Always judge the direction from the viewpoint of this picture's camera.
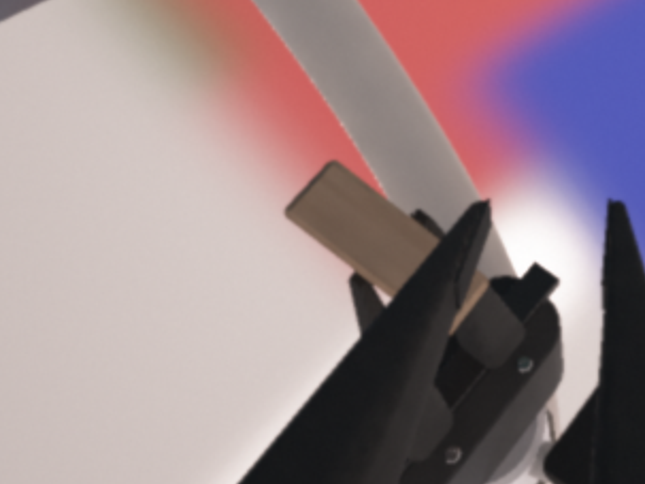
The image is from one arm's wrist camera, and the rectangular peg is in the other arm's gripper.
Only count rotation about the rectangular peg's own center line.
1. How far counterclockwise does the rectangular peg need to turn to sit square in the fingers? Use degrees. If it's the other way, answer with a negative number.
-4
